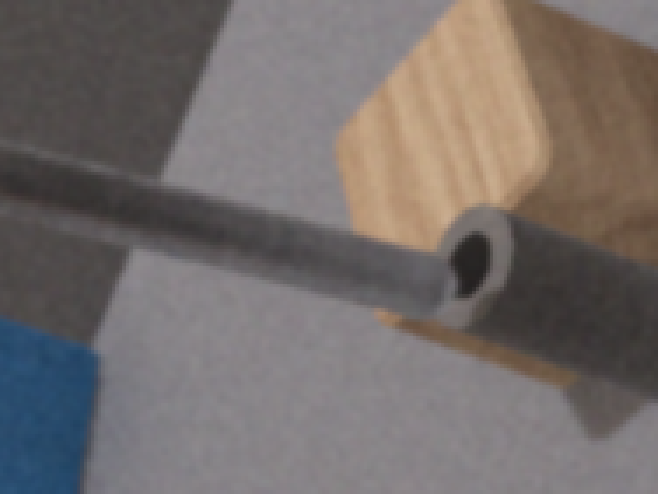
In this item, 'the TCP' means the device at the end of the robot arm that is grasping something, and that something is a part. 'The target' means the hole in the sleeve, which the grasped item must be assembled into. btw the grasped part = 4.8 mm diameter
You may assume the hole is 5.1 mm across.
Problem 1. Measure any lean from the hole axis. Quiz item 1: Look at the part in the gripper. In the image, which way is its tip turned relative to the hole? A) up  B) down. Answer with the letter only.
A
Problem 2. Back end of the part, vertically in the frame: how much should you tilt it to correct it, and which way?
5°, up
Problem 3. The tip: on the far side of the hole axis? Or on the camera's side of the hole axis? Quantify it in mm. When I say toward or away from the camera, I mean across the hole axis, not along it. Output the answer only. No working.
2.9 mm to the camera's side
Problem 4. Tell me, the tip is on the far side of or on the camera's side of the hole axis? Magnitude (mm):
2.9 mm to the camera's side
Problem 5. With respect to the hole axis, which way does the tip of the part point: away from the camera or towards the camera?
Towards
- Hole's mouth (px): (469, 265)
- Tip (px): (451, 293)
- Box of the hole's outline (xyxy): [446, 231, 492, 300]
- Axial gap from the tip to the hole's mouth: 2.5 mm
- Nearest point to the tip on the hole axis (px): (439, 254)
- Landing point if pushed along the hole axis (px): (481, 304)
